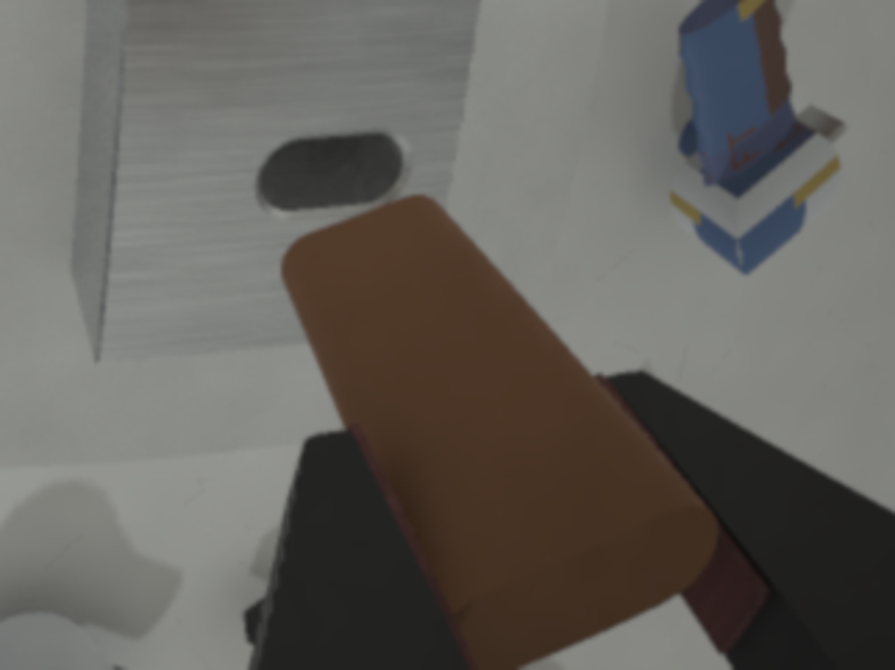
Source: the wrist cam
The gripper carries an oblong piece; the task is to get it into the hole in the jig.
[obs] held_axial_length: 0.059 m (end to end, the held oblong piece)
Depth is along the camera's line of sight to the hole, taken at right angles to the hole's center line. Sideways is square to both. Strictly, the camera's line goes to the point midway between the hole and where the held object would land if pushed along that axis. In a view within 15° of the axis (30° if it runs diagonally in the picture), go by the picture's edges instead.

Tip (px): (365, 248)
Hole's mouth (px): (335, 175)
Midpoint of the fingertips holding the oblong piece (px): (471, 429)
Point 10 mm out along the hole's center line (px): (363, 209)
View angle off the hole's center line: 35°
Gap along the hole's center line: 30.9 mm
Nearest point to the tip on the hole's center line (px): (431, 293)
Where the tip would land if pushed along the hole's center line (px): (276, 133)
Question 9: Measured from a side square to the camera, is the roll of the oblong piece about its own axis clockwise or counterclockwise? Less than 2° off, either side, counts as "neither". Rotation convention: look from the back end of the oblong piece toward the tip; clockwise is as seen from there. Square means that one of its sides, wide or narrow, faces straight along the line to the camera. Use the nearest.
Clockwise
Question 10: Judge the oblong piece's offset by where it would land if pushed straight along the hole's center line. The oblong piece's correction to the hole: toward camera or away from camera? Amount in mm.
Away from camera, 11.7 mm.
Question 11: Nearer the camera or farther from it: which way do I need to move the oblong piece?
Farther from it.
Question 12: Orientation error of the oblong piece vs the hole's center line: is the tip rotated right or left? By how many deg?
2° right
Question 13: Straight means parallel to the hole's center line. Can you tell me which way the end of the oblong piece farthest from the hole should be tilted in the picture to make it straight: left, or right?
Right
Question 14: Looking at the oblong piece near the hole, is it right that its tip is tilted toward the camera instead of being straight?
No
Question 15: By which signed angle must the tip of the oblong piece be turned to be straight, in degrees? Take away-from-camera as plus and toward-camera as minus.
-12°
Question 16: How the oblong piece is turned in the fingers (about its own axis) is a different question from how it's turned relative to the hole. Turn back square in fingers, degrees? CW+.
+19°
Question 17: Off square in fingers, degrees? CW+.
-19°
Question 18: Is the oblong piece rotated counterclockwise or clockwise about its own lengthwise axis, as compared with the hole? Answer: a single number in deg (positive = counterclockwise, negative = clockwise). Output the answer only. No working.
20
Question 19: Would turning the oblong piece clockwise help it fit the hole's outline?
Yes.
